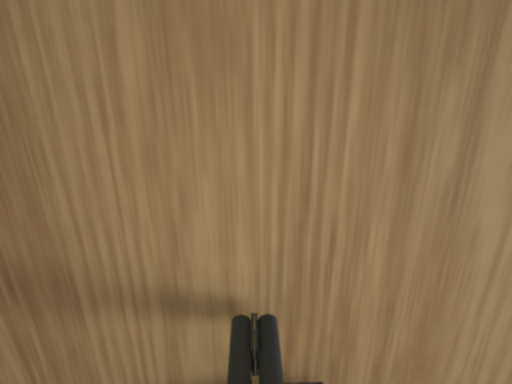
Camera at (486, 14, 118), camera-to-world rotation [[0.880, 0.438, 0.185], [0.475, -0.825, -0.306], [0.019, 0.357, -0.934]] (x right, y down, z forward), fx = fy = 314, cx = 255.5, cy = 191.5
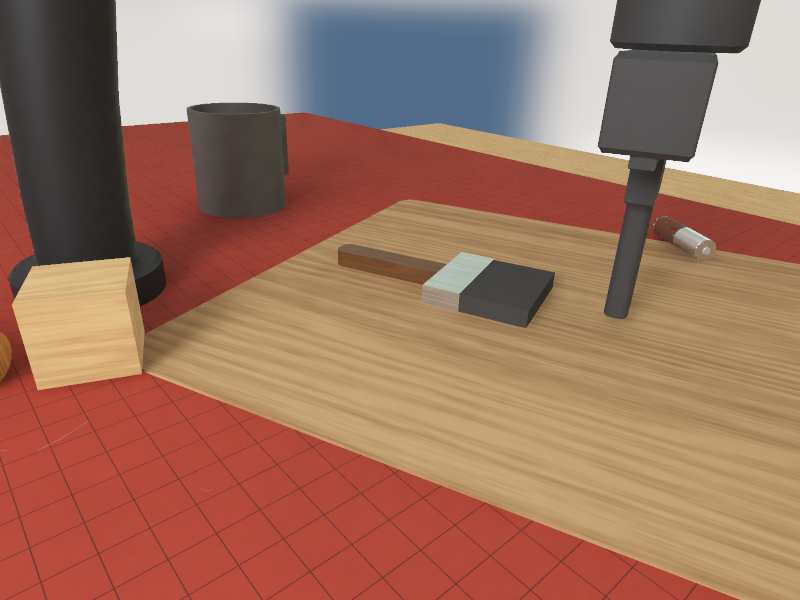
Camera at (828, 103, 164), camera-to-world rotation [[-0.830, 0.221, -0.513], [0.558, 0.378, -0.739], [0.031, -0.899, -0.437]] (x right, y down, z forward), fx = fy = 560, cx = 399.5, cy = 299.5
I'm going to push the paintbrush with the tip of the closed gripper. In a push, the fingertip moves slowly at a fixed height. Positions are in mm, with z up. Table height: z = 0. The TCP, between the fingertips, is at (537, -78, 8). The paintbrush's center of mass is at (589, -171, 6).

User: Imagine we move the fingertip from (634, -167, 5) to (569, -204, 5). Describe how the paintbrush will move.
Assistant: It slides, and turns clockwise by about 35° (seen from above).
